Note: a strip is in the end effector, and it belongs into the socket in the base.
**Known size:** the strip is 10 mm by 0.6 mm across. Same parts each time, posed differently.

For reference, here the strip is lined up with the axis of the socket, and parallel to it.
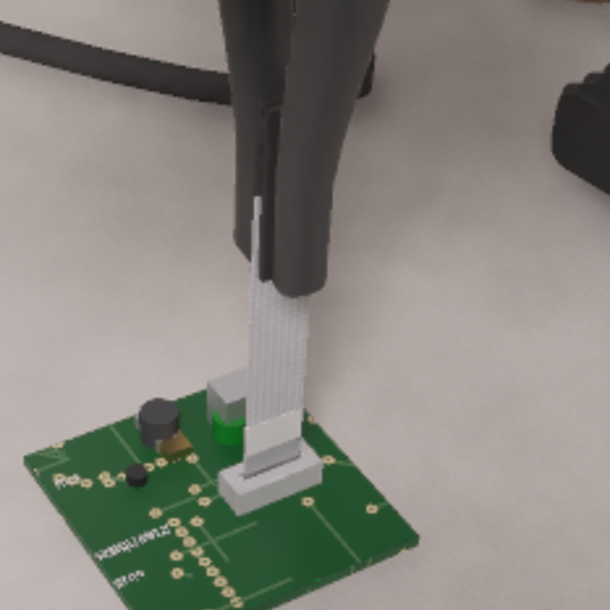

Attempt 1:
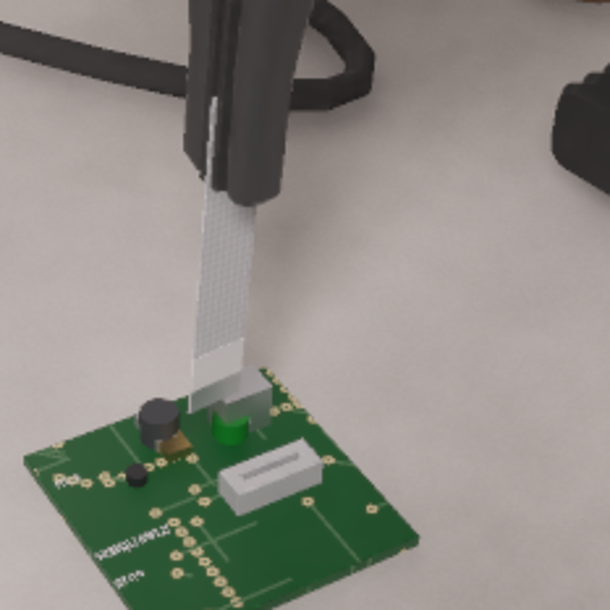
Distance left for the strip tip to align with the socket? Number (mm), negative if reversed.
-9.3

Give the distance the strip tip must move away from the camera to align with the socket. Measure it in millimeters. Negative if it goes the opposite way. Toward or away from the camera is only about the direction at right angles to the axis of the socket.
-1.8

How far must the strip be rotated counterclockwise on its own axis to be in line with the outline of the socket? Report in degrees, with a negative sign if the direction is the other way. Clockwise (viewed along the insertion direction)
-11
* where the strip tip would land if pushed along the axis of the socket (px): (212, 454)

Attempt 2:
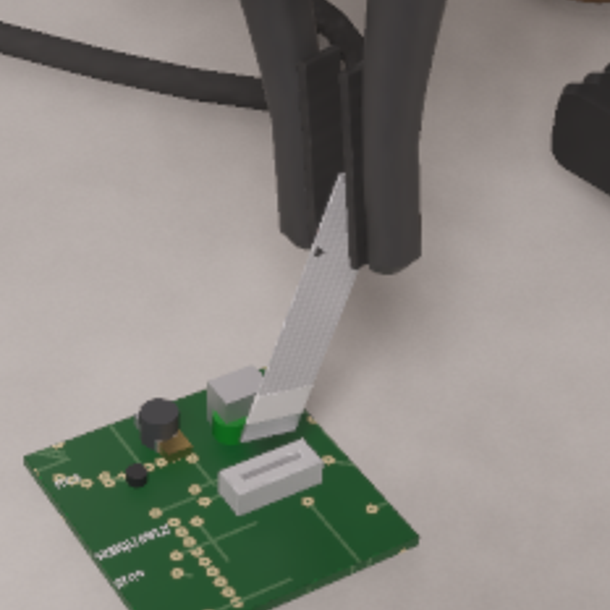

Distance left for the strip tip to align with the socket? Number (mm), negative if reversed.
-0.9

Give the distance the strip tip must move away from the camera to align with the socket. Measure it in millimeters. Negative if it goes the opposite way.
-1.4

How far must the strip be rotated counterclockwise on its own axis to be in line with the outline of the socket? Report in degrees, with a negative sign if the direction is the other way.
1
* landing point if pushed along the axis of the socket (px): (266, 458)

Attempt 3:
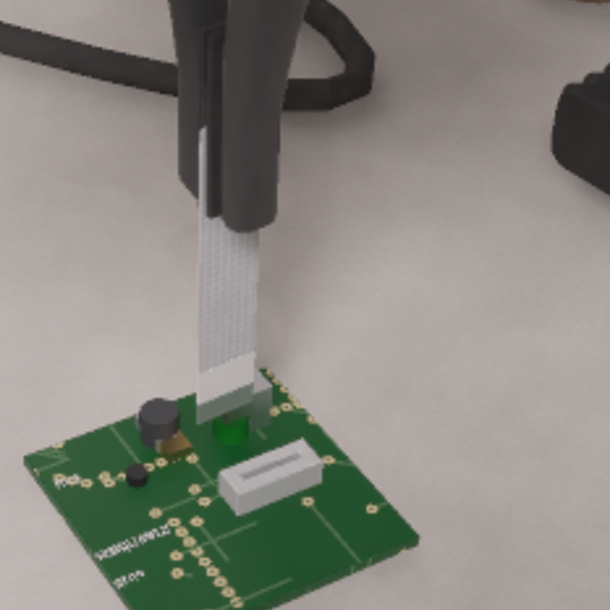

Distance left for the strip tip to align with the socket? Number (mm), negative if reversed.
-7.6

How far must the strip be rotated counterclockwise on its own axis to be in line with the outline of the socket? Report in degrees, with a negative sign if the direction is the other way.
-3
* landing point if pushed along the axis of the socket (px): (223, 462)

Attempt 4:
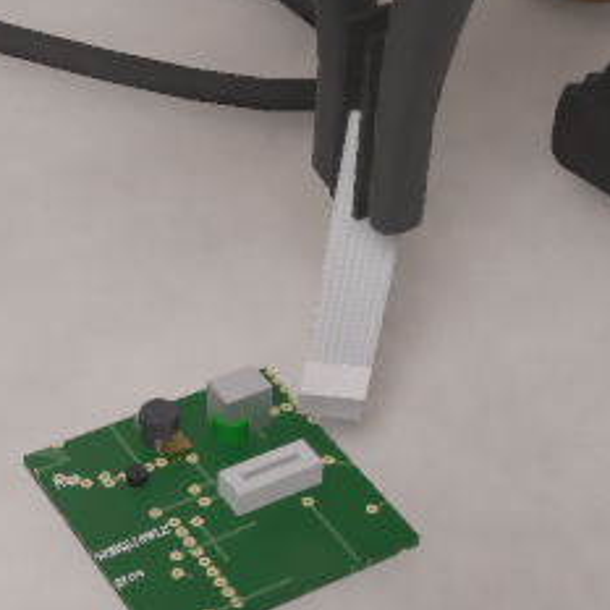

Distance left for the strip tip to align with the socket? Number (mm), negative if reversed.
8.3

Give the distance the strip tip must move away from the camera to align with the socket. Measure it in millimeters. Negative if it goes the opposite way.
-0.8

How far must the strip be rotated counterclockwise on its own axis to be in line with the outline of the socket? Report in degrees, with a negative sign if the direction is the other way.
31
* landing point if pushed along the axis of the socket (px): (324, 464)

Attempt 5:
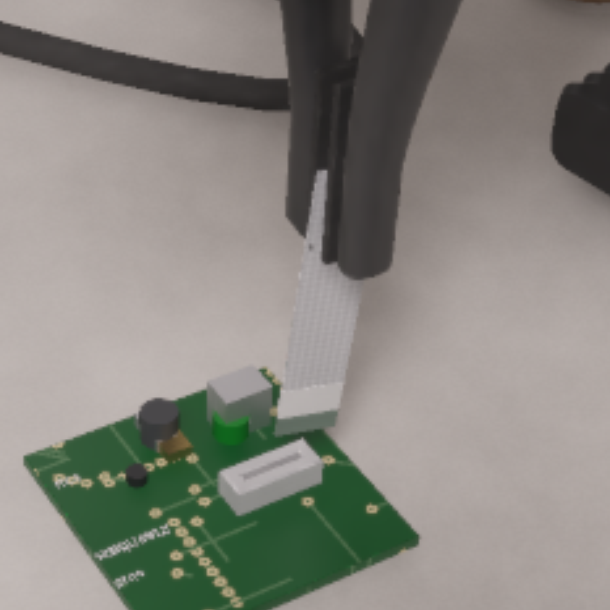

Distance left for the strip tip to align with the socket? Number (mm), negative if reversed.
4.8

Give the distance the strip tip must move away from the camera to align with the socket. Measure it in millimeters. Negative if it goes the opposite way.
-2.7

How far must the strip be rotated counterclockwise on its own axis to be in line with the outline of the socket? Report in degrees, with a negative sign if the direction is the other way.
13
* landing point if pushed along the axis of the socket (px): (302, 454)

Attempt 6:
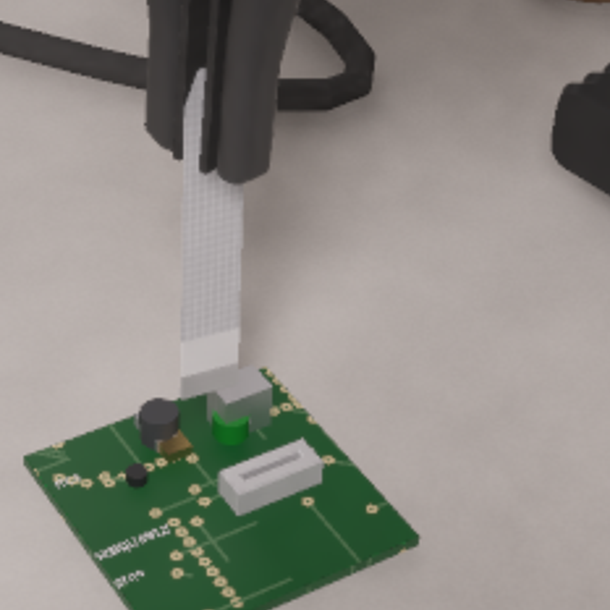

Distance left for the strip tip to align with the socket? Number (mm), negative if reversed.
-10.2

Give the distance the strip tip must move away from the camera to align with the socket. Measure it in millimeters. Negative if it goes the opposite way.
-5.1

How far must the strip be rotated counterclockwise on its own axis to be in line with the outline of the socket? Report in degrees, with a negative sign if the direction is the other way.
0
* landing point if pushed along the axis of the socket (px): (208, 440)

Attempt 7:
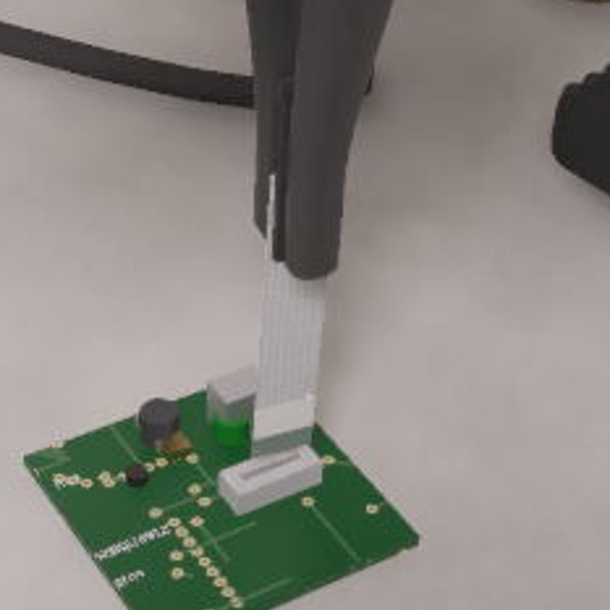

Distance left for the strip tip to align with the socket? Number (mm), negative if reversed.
1.4

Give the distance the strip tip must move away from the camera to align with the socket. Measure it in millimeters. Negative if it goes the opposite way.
-0.7

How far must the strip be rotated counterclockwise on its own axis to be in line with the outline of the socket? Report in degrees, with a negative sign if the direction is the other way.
7
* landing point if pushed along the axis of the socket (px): (280, 462)
